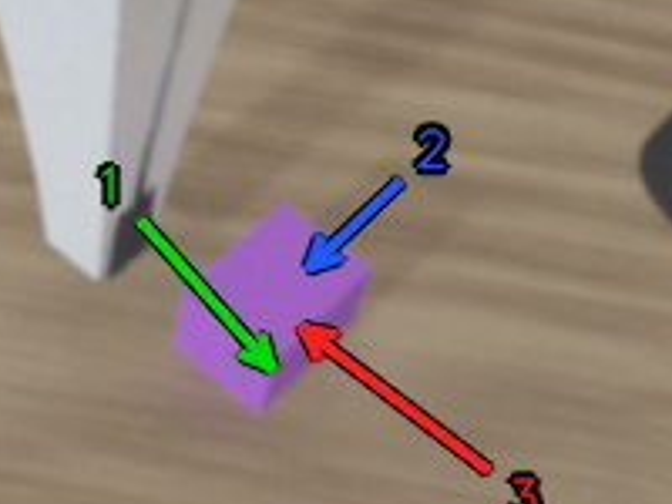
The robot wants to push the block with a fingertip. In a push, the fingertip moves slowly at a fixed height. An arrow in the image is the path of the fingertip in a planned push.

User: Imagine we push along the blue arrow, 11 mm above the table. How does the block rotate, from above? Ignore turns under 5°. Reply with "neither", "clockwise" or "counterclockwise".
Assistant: neither
